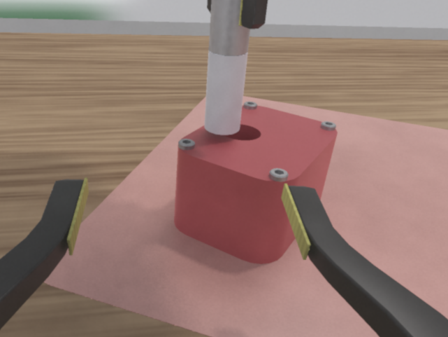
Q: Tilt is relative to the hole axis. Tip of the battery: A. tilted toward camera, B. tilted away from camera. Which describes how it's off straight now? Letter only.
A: B
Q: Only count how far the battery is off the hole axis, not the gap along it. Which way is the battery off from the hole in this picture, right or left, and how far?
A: Left, 7.8 mm
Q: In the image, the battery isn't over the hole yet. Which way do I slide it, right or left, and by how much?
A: Right, 7.8 mm
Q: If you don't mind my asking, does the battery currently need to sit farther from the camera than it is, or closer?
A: farther
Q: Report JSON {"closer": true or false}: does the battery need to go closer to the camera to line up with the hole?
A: {"closer": false}
